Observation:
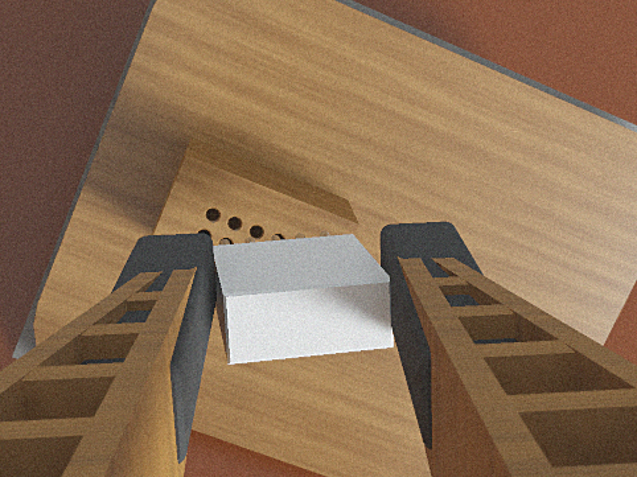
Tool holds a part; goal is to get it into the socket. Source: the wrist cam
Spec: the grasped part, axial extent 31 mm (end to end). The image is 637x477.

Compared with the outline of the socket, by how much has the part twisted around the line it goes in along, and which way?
Anticlockwise, 26°.

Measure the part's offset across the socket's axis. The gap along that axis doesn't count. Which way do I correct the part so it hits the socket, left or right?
left

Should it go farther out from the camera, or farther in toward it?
Farther out from the camera, 1.4 mm.

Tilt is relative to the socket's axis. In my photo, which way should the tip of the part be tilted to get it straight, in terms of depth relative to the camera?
Toward the camera

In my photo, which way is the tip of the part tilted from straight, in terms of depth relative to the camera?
Away from the camera

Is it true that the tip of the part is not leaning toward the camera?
Yes

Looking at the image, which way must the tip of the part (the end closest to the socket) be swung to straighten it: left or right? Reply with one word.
right

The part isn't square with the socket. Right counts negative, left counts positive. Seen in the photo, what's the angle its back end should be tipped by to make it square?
5°

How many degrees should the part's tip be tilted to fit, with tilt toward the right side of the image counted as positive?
5°
